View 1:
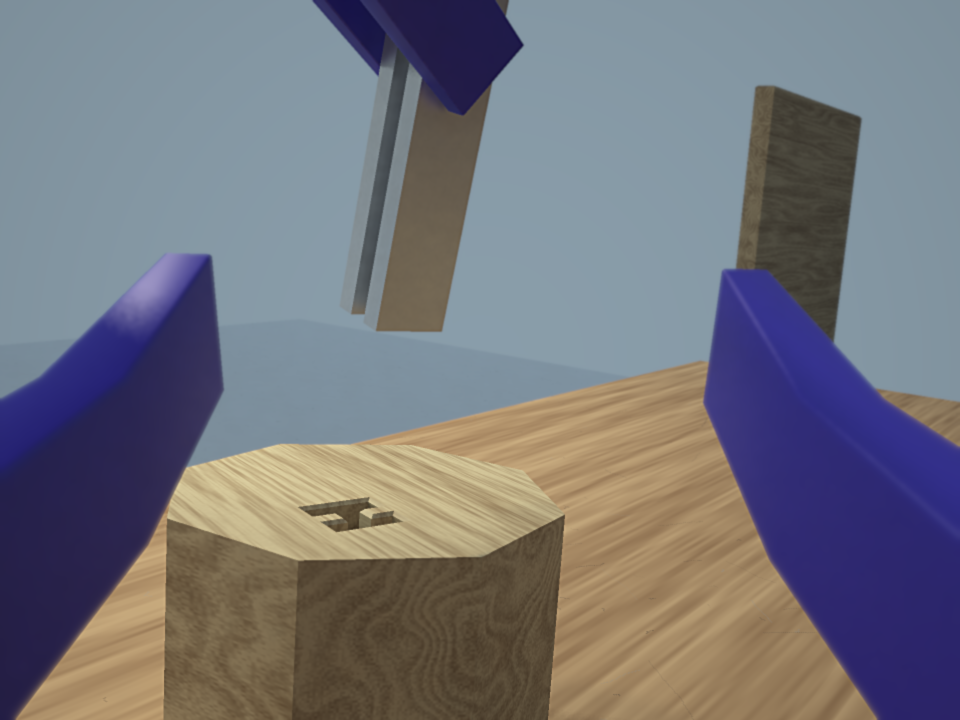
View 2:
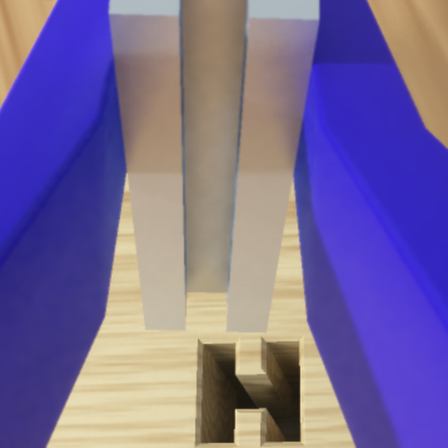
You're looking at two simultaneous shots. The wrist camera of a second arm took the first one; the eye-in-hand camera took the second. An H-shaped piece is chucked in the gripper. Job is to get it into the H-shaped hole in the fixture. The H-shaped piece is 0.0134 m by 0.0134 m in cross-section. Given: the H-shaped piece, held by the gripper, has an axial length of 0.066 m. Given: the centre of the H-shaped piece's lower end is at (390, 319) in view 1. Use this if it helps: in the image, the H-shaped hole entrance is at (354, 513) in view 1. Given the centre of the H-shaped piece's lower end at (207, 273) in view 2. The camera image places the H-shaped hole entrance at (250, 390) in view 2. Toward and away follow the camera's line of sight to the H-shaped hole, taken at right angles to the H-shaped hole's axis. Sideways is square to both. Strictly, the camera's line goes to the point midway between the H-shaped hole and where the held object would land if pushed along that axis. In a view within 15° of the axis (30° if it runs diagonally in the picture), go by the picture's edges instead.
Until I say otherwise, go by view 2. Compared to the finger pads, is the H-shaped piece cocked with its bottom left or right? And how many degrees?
0°

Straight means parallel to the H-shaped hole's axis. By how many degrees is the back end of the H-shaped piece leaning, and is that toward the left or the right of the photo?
10°, toward the right.

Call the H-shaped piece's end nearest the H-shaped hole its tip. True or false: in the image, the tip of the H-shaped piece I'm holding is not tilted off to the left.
False

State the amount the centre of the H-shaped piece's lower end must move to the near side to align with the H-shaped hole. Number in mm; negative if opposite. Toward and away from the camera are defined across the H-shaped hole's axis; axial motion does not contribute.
4

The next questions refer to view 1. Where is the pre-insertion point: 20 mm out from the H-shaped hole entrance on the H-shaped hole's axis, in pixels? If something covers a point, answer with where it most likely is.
(359, 404)

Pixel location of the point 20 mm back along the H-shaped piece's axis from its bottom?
(411, 207)

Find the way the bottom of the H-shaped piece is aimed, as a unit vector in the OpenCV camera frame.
[-0.20, 0.94, 0.29]

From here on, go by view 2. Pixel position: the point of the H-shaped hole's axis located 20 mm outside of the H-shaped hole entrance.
(225, 353)

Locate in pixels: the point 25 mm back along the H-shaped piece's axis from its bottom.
(209, 183)

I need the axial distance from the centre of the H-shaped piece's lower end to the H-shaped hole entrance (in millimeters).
35

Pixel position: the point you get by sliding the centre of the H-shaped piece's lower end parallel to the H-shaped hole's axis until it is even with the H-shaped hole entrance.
(252, 352)

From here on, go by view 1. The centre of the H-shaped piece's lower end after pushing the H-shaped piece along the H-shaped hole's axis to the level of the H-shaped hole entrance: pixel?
(380, 510)
